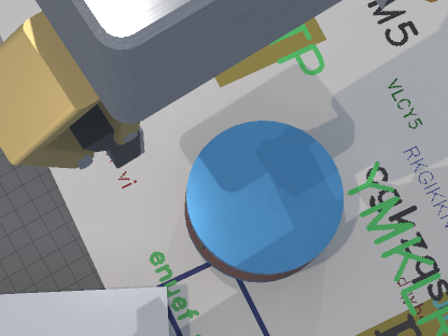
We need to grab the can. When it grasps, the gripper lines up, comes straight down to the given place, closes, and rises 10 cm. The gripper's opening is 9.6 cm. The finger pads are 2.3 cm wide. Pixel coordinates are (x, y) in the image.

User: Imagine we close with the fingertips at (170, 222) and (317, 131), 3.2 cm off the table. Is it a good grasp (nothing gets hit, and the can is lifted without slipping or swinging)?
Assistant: Yes.
